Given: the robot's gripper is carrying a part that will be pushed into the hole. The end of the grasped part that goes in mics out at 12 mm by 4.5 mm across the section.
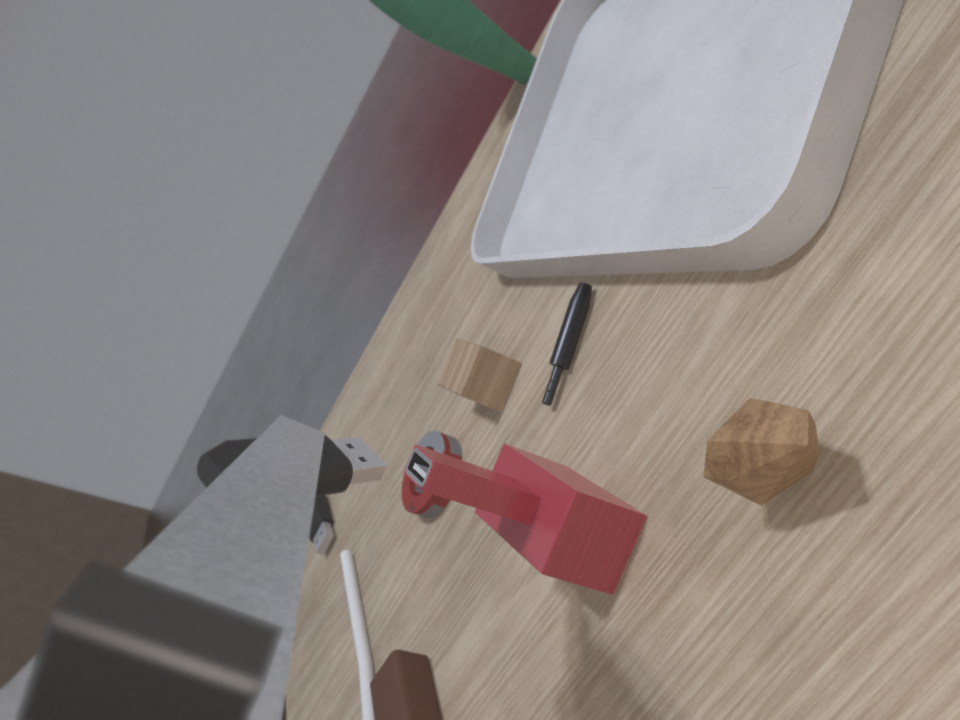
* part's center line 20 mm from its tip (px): (305, 465)
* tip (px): (370, 458)
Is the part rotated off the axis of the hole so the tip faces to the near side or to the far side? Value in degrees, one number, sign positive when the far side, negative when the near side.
25
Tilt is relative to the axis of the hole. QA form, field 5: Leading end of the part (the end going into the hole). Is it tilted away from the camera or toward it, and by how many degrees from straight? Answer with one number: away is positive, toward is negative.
25°
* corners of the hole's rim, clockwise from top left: (414, 451), (430, 465), (422, 483), (407, 468)
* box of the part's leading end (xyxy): [353, 436, 388, 480]
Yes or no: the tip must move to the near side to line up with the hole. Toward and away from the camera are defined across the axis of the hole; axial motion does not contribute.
no
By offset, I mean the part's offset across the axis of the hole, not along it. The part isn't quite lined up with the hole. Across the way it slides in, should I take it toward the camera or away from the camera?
away
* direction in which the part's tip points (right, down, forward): [0.63, 0.01, 0.78]
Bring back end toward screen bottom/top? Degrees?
Toward screen top, 18°
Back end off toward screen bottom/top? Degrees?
Toward screen bottom, 18°
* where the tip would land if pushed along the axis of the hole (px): (426, 476)
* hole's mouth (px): (418, 466)
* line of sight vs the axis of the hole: 66°
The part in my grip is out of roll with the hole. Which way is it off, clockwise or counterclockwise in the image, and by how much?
Clockwise, by 17°.
